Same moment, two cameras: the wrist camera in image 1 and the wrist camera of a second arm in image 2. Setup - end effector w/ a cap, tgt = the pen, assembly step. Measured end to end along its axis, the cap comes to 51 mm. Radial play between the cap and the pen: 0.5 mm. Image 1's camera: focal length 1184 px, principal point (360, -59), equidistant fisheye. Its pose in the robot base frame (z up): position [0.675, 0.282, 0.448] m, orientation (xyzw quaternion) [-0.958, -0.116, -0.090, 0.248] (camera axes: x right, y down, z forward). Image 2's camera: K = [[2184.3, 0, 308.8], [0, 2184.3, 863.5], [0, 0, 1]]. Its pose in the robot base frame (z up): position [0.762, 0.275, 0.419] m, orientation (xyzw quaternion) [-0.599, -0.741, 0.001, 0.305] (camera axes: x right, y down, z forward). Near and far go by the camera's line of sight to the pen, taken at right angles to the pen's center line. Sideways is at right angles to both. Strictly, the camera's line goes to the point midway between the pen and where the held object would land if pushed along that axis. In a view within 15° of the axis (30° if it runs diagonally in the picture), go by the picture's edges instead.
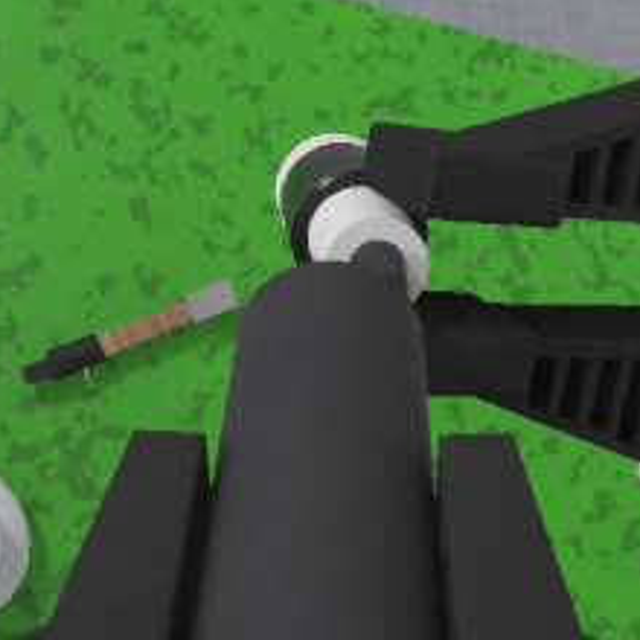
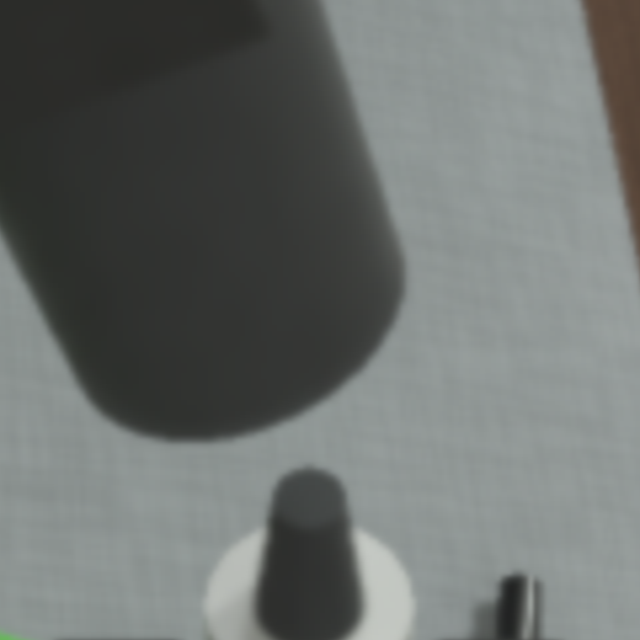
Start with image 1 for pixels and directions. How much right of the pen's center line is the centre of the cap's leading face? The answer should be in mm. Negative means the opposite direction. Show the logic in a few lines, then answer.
Leading end at (330, 337), pen at (390, 291)
Gap along the axis ≈ 6.4 mm
Pushed straight on, it lands at (323, 316)
Its miss has a component of 71.5 px left
Scale that way ≈ 10.54 px/mm
Offset = 71.5 / 10.54 = 6.8 mm
=> -6.8
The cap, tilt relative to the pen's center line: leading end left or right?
Right
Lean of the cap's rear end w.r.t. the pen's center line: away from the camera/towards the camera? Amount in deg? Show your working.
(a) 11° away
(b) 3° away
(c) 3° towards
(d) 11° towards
Leading end at (330, 337)
30 mm back along its center line: (320, 567)
If it were straight, that would be at (376, 473)
The difference has a component of 73.9 px away from the camera
At about 12.97 px/mm, that's 73.9 / 12.97 = 5.7 mm
Its rear end leans asin(5.7 / 30) = 11° that way, so its leading end points towards the camera
=> a
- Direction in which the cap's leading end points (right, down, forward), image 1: [0.00, -0.24, 0.97]
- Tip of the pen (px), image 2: (309, 497)
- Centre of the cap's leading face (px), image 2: (237, 312)
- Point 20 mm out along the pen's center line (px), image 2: (309, 195)
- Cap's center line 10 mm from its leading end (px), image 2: (167, 146)
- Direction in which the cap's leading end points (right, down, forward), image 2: [0.27, 0.50, 0.82]
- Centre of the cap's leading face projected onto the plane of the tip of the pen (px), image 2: (241, 400)
